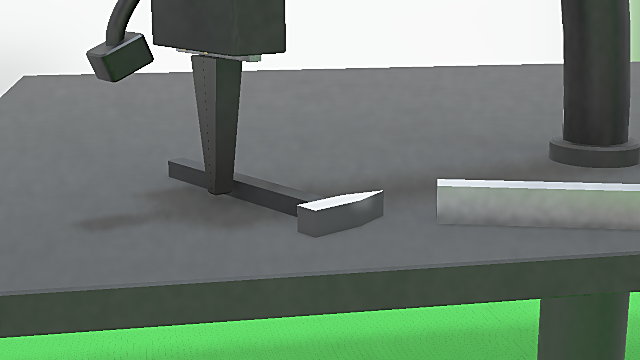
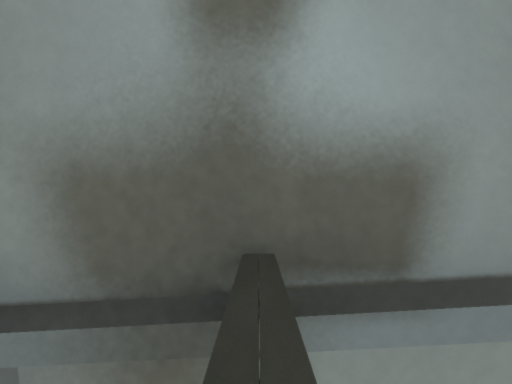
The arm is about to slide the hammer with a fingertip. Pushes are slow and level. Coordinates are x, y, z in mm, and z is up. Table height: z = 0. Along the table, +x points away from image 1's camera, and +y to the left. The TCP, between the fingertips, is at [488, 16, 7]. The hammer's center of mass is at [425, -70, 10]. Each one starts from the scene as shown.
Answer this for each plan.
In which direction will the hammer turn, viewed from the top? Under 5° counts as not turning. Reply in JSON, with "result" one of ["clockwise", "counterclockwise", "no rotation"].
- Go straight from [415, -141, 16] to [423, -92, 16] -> {"result": "no rotation"}
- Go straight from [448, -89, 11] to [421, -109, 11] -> {"result": "clockwise"}
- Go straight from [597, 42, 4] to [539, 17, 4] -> {"result": "no rotation"}
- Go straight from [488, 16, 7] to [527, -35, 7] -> {"result": "clockwise"}
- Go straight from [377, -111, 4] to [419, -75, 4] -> {"result": "no rotation"}
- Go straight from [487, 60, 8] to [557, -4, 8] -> {"result": "clockwise"}
